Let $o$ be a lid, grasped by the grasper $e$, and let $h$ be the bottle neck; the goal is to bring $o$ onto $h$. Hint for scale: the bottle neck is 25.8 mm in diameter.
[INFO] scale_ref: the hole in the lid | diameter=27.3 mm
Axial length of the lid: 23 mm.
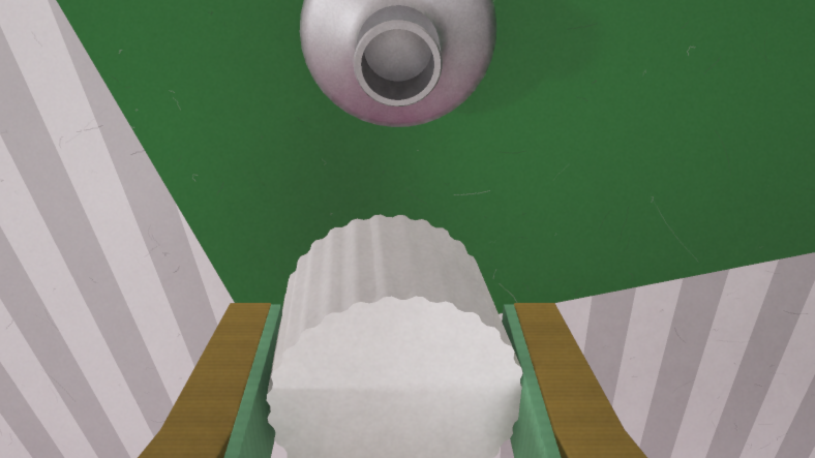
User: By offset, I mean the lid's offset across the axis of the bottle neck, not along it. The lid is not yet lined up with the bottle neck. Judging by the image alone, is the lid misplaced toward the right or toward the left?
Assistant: Toward the left

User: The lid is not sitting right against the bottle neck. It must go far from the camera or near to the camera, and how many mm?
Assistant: Near to the camera, by 7.7 mm.

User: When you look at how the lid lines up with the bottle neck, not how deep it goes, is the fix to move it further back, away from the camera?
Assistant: No

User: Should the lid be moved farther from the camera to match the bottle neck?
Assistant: No

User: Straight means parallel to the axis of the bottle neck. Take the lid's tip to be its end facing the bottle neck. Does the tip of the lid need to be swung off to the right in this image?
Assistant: Yes.

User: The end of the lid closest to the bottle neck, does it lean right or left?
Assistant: It leans left.

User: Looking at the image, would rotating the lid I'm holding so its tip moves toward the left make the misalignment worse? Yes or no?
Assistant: Yes

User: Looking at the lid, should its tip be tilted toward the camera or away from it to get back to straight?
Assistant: toward

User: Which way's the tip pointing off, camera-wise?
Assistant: Away from the camera.

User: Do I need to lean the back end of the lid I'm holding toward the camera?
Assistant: No.
